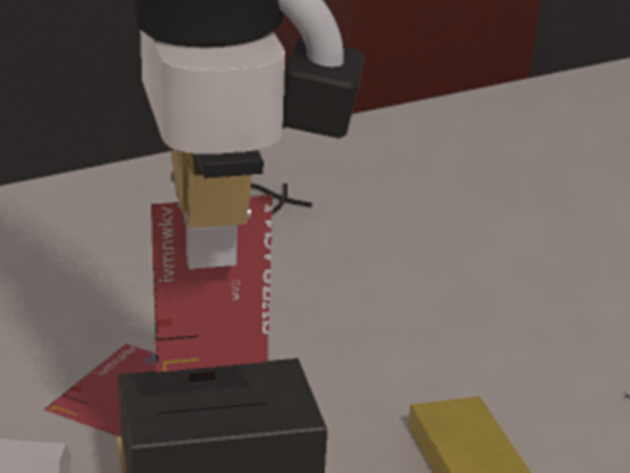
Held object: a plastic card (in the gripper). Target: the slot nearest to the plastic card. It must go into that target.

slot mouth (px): (211, 408)
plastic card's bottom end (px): (212, 366)
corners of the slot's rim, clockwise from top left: (157, 412), (264, 402), (265, 404), (158, 414)
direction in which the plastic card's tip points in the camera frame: [0.02, 0.79, 0.61]
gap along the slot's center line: 25.2 mm
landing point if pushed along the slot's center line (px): (212, 410)
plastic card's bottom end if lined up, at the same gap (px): (211, 364)
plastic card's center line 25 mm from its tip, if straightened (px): (212, 321)

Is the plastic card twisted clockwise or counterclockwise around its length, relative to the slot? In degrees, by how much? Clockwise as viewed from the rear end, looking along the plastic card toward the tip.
0°
